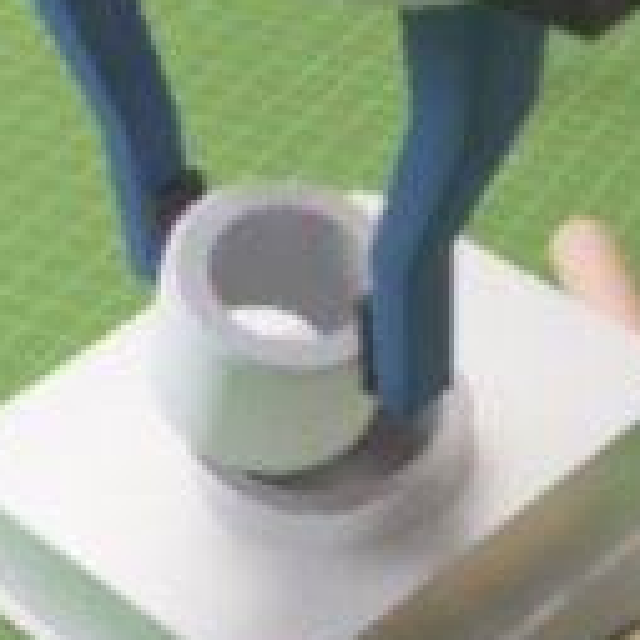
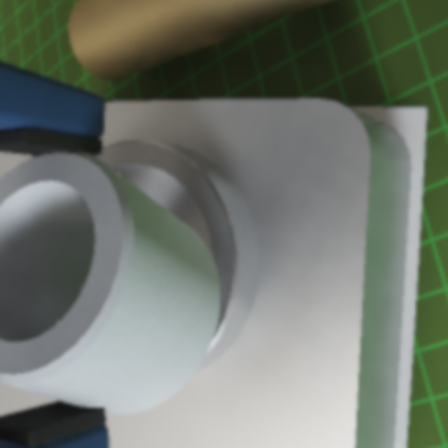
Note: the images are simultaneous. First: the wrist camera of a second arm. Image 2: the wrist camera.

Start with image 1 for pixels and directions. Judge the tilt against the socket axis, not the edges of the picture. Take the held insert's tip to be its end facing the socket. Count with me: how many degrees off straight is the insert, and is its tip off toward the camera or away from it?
16 degrees, away from the camera.
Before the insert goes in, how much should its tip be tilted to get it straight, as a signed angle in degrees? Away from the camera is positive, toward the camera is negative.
-16°
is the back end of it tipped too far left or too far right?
right
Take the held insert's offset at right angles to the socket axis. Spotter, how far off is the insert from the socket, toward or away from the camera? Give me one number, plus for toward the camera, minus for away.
-1.8 mm
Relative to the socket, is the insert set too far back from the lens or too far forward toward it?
Too far back from the lens, 1.8 mm.
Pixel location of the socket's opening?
(328, 412)
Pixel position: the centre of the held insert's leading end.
(262, 373)
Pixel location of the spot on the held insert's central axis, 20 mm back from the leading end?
(284, 290)
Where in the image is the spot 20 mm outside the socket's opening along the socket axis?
(316, 304)
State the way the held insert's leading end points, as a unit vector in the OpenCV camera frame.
[-0.25, 0.39, 0.89]
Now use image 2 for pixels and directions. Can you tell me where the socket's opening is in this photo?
(129, 263)
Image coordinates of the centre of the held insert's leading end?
(128, 311)
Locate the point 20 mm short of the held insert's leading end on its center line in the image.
(48, 270)
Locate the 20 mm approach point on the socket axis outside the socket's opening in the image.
(48, 267)
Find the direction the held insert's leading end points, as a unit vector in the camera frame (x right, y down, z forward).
[0.28, 0.36, 0.89]
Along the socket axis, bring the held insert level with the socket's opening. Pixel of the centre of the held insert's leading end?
(154, 307)
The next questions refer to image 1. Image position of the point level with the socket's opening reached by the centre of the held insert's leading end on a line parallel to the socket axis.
(267, 411)
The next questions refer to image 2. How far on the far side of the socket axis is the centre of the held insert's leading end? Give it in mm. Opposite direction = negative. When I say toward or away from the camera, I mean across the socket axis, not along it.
-4.2
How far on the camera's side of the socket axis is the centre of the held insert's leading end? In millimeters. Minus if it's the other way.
4.2
